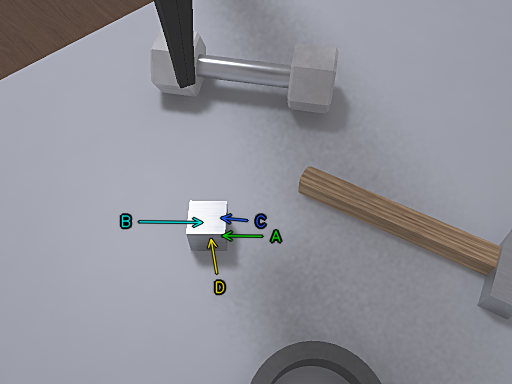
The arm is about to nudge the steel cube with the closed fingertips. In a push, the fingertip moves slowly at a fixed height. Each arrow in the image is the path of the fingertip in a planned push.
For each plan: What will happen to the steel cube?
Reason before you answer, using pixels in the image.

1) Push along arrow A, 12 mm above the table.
Center of mass: (208, 226)
Path: (262, 236) to (223, 235)
Looking along the push, its line passes 7 mm left of the center of mass.
Pushing on the left turns it clockwise.
Answer: It slides, and turns clockwise by about 10° (seen from above).
